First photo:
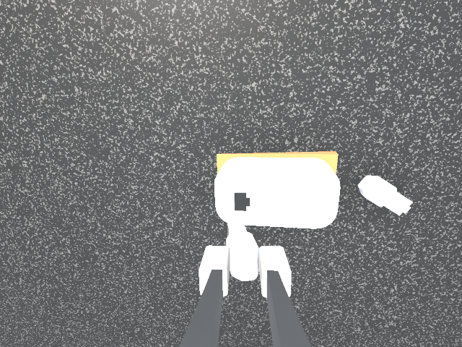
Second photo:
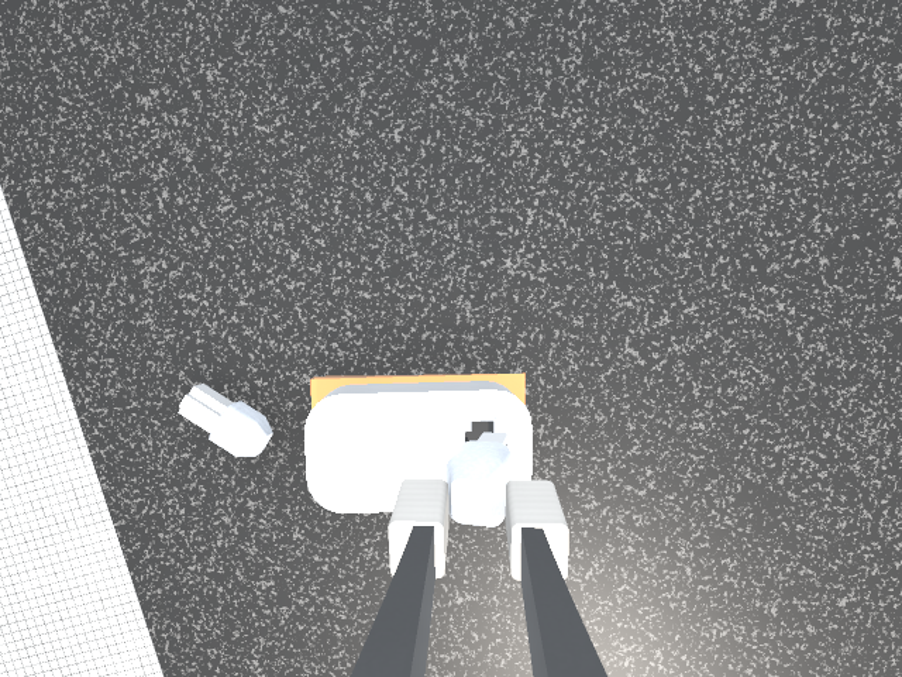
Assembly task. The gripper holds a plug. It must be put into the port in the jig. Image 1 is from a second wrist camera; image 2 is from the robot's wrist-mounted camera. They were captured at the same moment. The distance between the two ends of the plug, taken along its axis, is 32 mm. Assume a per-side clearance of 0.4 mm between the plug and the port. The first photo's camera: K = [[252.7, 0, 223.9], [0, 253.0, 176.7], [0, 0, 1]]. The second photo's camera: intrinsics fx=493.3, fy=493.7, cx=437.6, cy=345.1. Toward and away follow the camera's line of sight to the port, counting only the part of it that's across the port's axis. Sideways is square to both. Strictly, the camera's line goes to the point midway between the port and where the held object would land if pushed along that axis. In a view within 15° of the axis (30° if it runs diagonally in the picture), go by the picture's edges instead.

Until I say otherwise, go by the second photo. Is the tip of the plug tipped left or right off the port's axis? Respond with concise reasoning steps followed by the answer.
Tip at [496, 453]
30 mm back along its center line: [471, 497]
If it were straight, that would be at [518, 495]
The difference has a component of 42.1 px left
At about 4.83 px/mm, that's 42.1 / 4.83 = 8.7 mm
Its tail end leans asin(8.7 / 30) = 17° that way, so its tip points right
So: Right

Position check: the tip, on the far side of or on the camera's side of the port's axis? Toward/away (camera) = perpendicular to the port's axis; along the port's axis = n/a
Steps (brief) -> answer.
The second photo: tip at [496, 453], port at [483, 440]
The first photo: tip at [234, 230], port at [240, 201]
Let g be the gap along the axis, d the offset away from the second photo's camera, and s the offset to the right in the second photo
s ≈ 1.6 mm
In the second photo it looks 4.7 mm out along the axis: 0.28 g + 0.96 d - 0.02 s = 4.7
In the first photo it looks 15.3 mm out along the axis: 0.44 g - 0.69 d + 0.58 s = 15.3
Solving: g = 27.7 mm, d = -3.2 mm
So: Camera's side

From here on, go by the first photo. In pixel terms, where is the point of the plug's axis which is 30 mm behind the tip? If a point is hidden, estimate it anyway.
[247, 267]

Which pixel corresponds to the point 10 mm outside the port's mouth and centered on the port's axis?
[238, 209]

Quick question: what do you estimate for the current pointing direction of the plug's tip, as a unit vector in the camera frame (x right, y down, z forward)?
[-0.14, -0.31, 0.94]

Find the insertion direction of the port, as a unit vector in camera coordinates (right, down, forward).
[0.17, -0.33, 0.93]

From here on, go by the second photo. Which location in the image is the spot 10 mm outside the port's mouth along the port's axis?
[487, 448]

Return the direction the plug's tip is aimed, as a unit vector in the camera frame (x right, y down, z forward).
[0.28, -0.09, 0.96]

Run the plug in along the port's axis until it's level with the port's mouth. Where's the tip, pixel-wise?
[483, 429]

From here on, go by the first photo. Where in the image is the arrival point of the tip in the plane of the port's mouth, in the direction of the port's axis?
[240, 206]
